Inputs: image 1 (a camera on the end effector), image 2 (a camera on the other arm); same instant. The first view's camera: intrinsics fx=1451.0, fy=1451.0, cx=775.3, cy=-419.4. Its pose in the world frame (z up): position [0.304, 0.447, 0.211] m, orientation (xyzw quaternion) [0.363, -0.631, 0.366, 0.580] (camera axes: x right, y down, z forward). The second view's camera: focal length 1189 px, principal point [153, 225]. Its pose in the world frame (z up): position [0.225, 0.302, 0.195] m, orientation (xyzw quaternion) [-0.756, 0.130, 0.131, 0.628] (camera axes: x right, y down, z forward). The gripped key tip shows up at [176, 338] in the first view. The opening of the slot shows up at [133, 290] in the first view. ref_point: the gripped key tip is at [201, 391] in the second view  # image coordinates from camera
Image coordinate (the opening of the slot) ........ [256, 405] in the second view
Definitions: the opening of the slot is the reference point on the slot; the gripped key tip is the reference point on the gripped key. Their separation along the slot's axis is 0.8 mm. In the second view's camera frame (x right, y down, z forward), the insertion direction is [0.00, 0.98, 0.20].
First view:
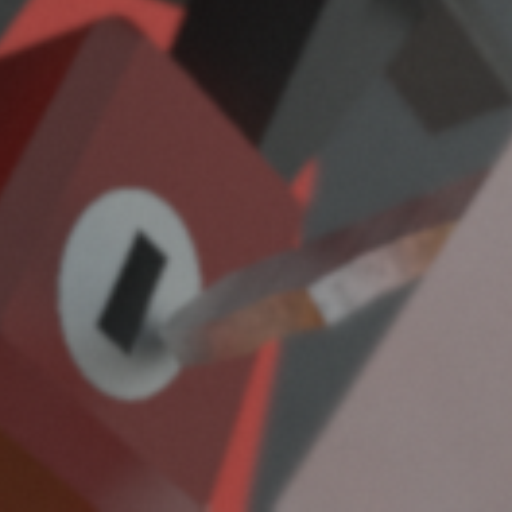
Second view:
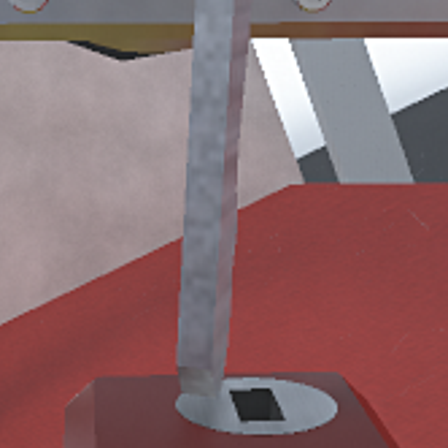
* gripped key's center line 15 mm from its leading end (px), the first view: [373, 259]
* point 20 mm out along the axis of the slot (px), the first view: [403, 202]
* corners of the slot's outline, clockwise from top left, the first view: [137, 226], [169, 257], [128, 358], [93, 326]
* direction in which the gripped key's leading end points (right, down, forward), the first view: [-0.89, 0.42, 0.18]
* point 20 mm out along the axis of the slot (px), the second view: [260, 143]
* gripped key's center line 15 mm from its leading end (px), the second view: [213, 199]
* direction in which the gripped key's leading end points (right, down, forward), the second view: [-0.05, 0.97, 0.24]
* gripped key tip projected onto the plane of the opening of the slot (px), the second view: [201, 401]
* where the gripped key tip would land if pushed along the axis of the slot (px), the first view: [165, 342]

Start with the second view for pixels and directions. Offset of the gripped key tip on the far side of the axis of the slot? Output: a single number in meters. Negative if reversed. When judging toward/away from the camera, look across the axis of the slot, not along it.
+0.0005

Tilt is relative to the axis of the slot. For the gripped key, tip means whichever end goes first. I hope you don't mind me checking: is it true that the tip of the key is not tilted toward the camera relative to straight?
Yes

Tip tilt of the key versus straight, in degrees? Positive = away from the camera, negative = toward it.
+2°

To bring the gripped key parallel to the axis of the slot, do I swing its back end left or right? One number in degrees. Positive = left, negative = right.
+3

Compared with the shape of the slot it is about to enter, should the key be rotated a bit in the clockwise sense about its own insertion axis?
No

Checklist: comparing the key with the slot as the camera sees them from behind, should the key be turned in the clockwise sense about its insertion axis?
No
